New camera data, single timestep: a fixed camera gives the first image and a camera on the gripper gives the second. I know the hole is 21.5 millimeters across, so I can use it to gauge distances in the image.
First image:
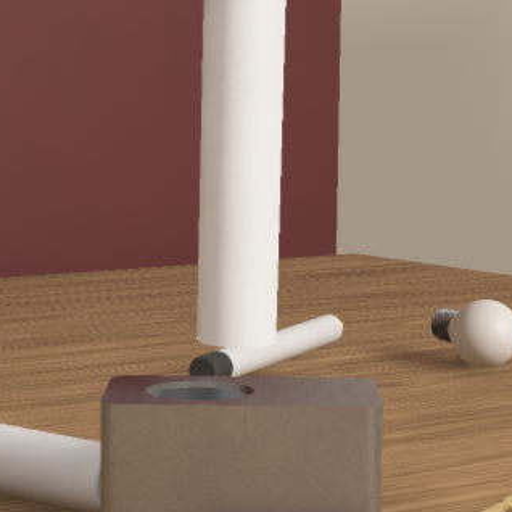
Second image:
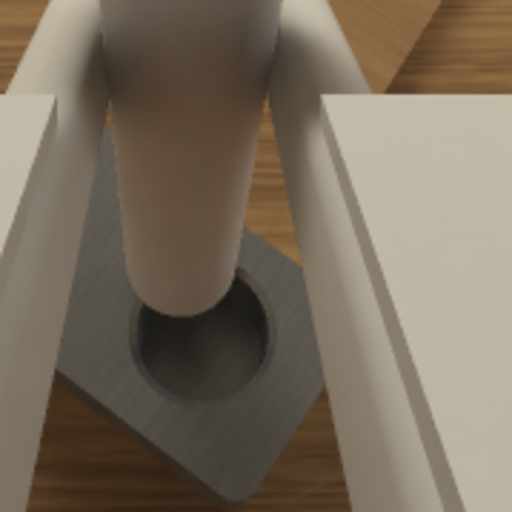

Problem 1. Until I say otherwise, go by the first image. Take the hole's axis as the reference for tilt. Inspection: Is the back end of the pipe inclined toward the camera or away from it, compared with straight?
The back end is inclined 2° toward the camera.
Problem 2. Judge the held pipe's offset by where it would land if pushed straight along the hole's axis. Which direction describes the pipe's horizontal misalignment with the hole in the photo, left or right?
Right
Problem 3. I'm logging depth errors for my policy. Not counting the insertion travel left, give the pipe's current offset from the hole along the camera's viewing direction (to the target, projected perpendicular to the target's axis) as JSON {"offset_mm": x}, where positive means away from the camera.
{"offset_mm": -5.3}
